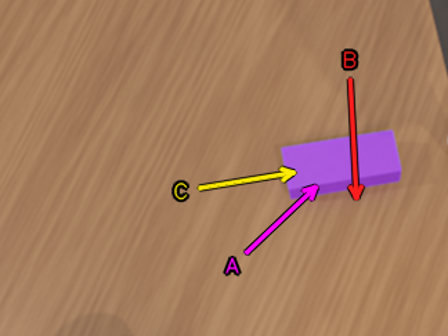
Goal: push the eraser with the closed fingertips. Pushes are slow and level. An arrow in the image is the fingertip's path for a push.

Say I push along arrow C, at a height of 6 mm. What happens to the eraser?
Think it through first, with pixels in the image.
The push goes from [199, 188] to [293, 172].
In the image, it goes mostly right.
The center of mass is at [341, 164].
The push's line passes through the center of mass.
Pushing right, through the center of mass, slides it with almost no turn.
Answer: It slides along with almost no turn.
